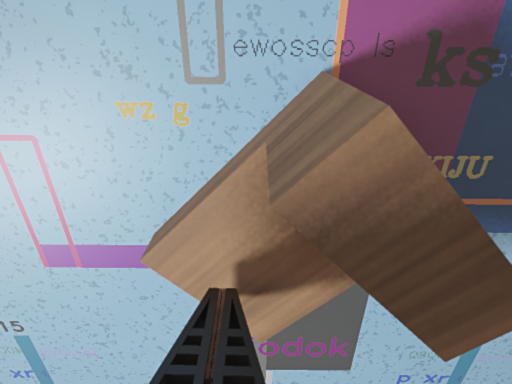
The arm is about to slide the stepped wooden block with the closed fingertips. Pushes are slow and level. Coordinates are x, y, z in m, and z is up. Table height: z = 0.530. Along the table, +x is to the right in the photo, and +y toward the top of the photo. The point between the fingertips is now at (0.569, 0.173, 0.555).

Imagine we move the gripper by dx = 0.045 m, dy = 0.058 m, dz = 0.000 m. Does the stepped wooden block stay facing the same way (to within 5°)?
No.
